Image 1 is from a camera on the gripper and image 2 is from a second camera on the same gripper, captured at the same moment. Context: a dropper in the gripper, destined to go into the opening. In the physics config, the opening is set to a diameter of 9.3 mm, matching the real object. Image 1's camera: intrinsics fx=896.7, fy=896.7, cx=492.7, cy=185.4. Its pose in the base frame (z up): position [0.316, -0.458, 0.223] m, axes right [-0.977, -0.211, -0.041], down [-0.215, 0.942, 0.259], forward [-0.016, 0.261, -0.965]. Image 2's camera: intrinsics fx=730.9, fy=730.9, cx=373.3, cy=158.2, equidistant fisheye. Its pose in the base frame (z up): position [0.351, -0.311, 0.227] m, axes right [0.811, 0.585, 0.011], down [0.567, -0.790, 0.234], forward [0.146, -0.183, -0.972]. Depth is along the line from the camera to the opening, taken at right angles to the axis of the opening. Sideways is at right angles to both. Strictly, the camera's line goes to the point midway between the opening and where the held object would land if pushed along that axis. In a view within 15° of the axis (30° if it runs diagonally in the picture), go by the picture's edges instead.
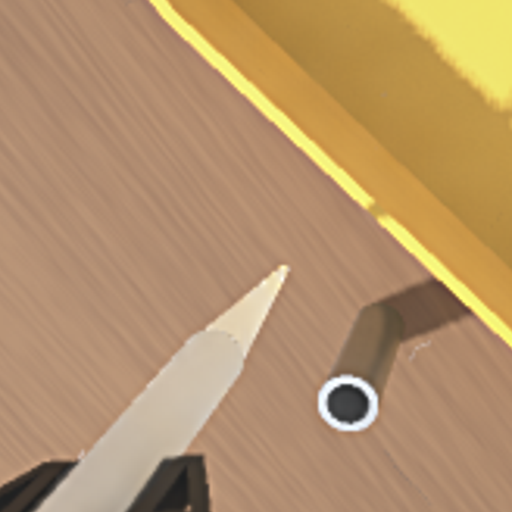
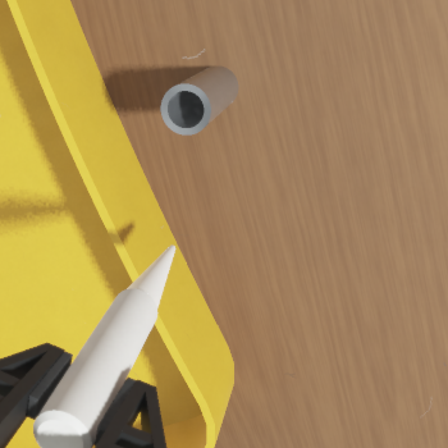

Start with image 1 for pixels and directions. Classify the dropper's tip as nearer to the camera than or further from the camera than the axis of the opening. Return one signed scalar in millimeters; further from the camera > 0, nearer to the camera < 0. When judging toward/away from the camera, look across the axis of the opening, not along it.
-23.6

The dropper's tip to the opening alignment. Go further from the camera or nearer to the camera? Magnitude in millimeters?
Further, 23.6 mm

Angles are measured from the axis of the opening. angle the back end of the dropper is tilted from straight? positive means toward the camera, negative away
-2°

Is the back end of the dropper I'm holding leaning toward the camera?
No.

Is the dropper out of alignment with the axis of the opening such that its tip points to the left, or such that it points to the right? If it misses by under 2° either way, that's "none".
none

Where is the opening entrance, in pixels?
[348, 404]

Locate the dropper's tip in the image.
[284, 268]

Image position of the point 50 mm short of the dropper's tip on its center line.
[178, 401]

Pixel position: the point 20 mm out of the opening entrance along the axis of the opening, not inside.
[327, 456]

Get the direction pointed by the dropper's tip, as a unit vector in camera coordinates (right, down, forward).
[0.07, -0.28, 0.96]

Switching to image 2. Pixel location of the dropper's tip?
[172, 248]

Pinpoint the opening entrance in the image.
[185, 109]

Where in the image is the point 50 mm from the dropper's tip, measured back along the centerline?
[118, 339]

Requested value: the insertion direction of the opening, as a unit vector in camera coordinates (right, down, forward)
[-0.01, -0.23, 0.97]

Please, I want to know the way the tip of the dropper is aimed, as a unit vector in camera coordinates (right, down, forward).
[-0.05, -0.22, 0.97]

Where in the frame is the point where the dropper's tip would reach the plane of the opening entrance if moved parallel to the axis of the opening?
[178, 239]

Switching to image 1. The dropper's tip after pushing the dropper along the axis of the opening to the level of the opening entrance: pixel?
[293, 257]

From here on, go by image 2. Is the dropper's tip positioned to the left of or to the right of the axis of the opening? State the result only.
Left

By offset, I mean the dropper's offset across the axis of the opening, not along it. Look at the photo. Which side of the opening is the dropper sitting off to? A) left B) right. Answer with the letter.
A
